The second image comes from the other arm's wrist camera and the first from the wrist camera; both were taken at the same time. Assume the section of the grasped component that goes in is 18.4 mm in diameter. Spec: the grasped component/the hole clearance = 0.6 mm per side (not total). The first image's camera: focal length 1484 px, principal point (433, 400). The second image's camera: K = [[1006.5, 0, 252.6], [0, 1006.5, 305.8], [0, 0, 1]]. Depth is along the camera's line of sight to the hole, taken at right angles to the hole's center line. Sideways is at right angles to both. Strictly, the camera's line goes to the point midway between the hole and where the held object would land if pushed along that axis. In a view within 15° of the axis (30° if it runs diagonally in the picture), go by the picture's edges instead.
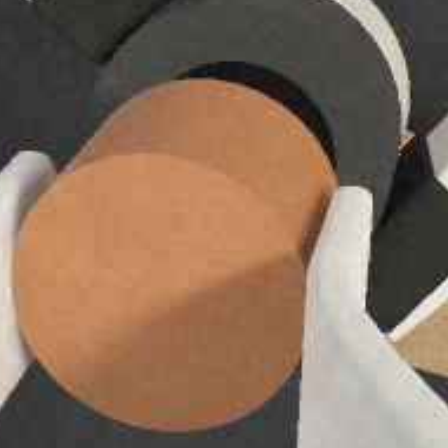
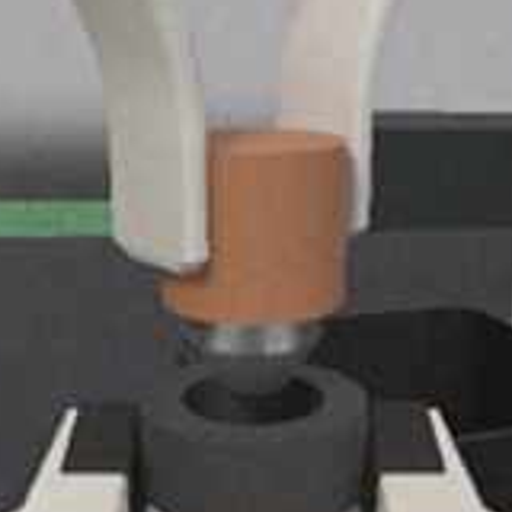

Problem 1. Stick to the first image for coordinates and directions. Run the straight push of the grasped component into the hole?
Yes. It's lined up and straight, so push it straight in.
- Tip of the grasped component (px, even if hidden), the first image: (234, 165)
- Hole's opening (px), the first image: (238, 158)
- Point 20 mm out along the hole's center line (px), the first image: (198, 230)
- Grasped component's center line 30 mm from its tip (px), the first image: (167, 286)
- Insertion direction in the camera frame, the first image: [0.06, -0.46, 0.88]
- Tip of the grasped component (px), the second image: (253, 380)
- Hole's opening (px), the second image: (253, 396)
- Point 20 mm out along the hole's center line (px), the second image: (253, 254)
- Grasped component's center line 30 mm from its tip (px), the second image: (253, 159)
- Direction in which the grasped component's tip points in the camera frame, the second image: [0.00, 0.96, 0.29]
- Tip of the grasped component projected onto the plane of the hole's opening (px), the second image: (253, 396)
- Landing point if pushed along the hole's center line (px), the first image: (238, 158)
